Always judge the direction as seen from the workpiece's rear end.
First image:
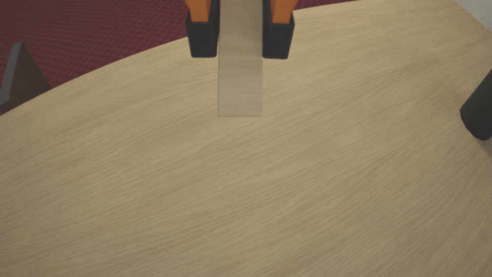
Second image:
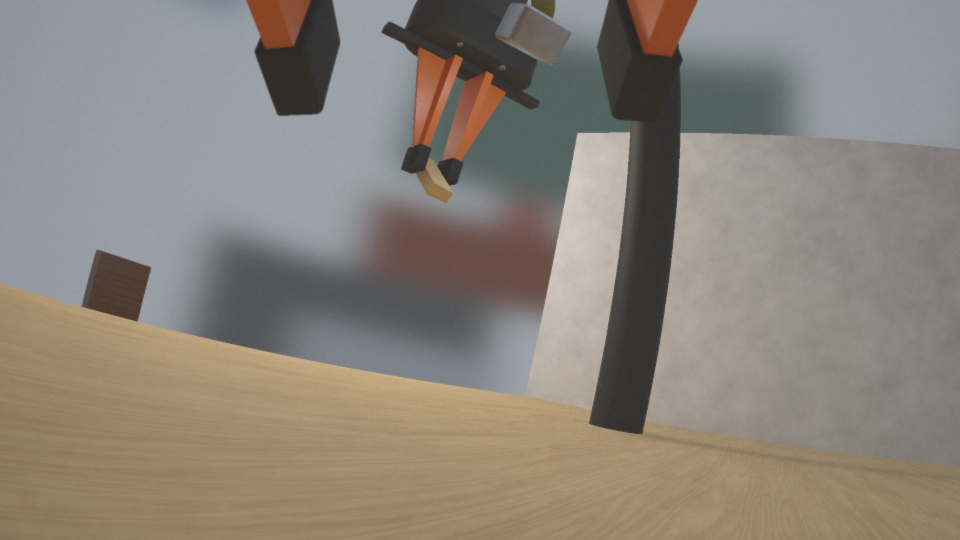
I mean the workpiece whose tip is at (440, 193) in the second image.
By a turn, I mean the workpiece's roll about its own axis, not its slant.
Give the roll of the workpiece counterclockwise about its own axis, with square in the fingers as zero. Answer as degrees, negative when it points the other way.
6
